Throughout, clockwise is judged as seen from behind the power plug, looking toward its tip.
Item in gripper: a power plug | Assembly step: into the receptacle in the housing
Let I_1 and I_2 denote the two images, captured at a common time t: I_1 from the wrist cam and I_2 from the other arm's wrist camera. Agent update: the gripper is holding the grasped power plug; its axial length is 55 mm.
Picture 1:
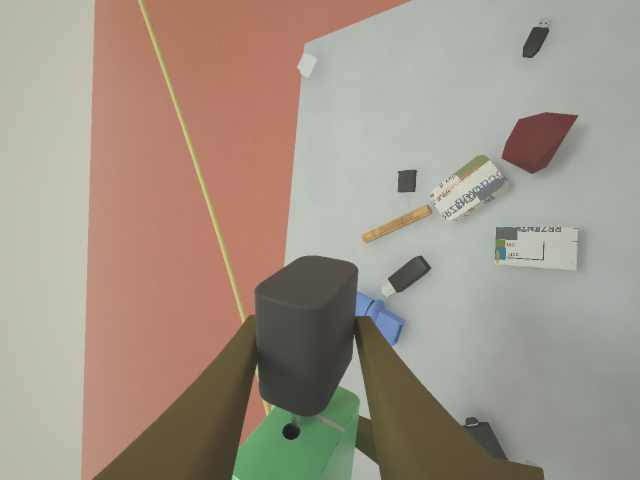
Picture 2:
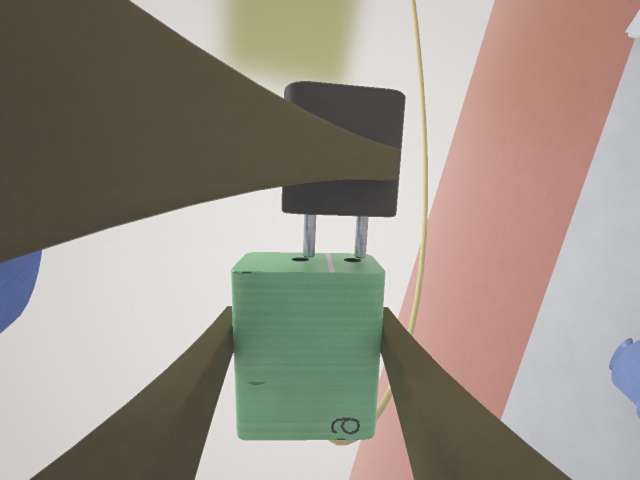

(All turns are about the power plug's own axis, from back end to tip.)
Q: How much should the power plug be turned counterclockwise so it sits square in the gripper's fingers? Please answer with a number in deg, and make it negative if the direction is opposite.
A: +25.7
